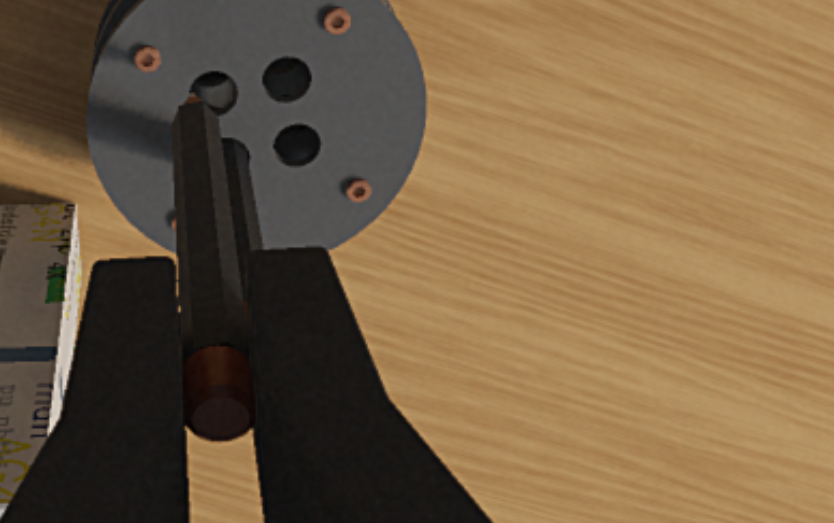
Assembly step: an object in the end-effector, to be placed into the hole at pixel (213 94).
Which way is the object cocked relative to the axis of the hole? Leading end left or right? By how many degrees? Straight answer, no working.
0°
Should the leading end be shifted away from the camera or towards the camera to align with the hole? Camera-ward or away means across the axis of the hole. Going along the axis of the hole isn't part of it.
away
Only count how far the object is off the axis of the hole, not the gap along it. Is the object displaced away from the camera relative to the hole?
No
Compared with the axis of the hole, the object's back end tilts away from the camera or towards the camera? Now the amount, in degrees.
0°
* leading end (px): (192, 95)
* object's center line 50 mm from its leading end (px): (204, 231)
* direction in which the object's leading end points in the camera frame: [-0.01, -0.51, 0.86]
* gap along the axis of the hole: 8.8 mm
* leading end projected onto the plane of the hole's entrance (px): (190, 77)
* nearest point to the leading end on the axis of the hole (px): (216, 112)
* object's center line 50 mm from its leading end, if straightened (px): (204, 231)
